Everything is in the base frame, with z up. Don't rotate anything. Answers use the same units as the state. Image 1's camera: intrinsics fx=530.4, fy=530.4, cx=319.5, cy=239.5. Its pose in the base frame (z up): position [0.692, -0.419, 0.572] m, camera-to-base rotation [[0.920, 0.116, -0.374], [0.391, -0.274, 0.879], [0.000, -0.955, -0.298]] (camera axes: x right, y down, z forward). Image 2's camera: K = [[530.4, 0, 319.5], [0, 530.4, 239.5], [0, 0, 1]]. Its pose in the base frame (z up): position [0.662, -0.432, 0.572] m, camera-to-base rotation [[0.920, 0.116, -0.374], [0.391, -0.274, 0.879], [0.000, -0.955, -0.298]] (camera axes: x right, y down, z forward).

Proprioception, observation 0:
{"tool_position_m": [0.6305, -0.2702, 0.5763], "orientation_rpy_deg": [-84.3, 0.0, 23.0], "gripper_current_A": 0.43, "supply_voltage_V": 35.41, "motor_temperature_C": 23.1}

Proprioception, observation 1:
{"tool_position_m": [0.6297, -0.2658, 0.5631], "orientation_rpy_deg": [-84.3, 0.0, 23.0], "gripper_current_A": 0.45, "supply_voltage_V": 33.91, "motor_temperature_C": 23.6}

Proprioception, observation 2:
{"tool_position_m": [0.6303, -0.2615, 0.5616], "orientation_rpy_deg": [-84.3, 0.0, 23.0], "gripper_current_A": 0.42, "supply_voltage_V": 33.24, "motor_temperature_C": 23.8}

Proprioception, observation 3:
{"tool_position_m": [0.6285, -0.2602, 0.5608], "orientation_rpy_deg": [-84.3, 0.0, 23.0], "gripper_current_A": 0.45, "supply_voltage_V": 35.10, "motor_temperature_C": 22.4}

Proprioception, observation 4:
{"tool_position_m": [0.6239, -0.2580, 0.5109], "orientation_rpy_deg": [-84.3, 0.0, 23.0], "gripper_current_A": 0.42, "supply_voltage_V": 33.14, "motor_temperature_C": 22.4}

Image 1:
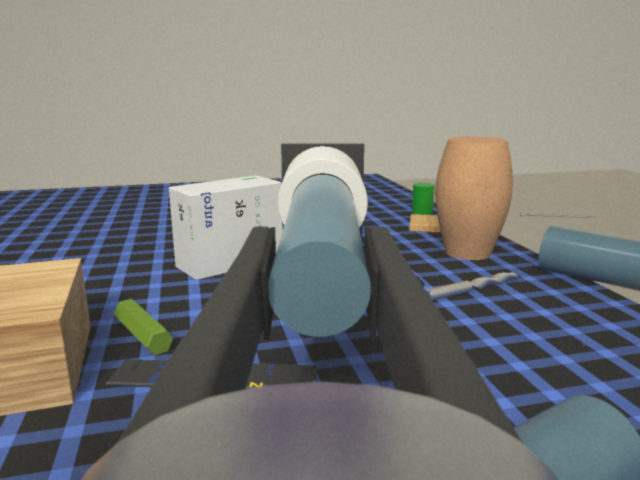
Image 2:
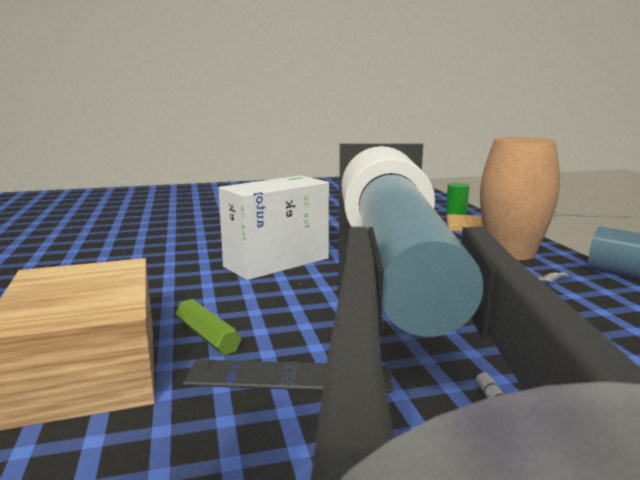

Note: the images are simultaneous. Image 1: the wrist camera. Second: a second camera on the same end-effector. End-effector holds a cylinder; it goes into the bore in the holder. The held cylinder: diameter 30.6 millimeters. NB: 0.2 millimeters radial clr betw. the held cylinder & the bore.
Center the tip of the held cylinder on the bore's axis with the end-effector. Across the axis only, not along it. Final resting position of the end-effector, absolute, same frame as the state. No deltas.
[0.6239, -0.2580, 0.5109]
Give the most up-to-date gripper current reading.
0.42 A
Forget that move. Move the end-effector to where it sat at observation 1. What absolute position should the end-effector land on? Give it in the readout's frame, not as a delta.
[0.6297, -0.2658, 0.5631]
